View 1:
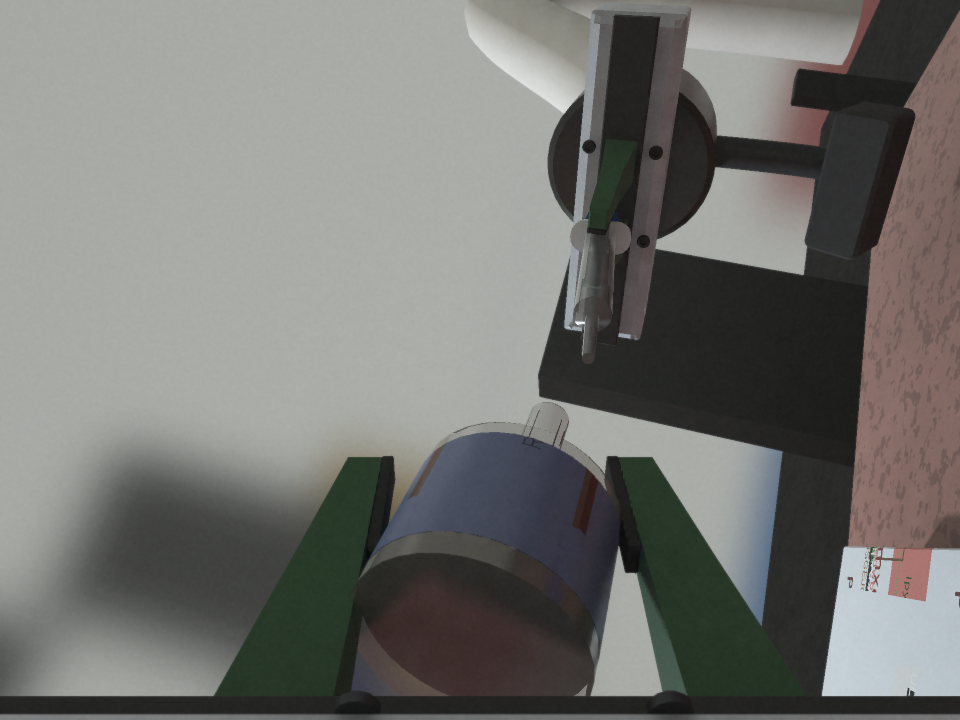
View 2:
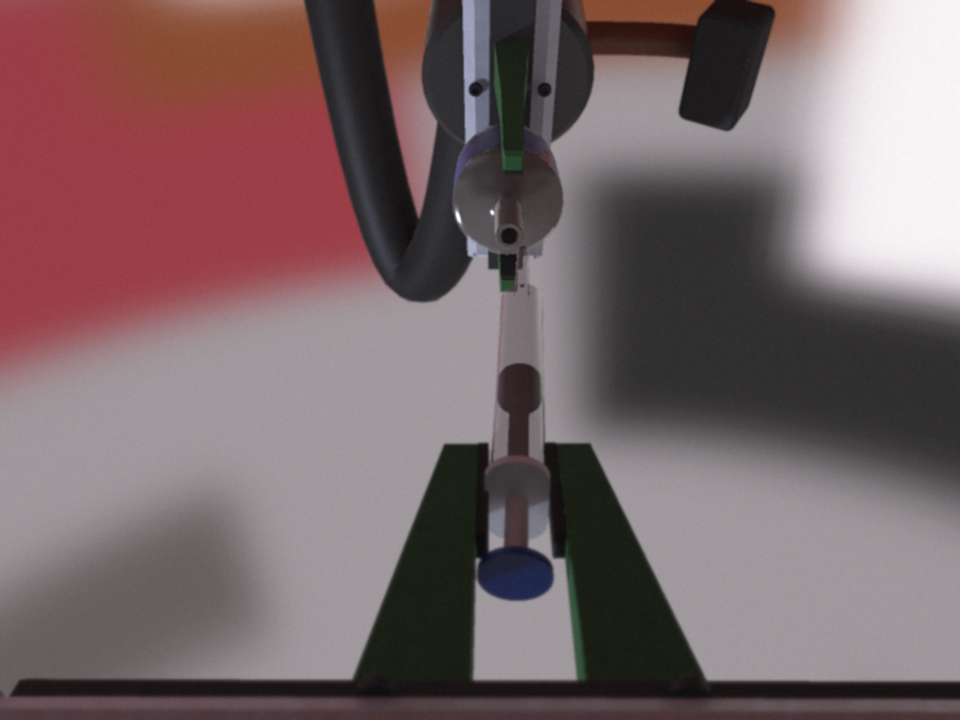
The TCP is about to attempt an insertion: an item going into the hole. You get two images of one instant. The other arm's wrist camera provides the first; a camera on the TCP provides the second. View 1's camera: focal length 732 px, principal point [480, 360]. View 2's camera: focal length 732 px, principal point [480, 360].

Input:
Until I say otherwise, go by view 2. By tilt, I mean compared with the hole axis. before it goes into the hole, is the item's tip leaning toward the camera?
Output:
yes
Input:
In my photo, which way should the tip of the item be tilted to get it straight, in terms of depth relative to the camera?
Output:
Away from the camera
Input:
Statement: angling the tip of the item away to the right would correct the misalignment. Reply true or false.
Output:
false
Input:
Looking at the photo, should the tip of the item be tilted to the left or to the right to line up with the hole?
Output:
To the left.
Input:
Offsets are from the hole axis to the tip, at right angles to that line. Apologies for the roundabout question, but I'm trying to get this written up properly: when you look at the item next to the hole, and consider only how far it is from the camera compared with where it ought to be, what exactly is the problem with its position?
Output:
It's too close to the camera
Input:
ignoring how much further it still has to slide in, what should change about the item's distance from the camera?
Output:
make it farther
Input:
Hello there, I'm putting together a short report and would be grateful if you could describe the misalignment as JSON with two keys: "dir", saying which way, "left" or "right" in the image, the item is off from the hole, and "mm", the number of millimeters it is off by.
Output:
{"dir": "right", "mm": 3.4}
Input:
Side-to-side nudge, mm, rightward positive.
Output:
-3.4 mm
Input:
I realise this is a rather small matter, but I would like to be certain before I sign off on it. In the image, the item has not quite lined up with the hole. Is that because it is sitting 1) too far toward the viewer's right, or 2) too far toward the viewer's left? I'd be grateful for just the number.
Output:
1
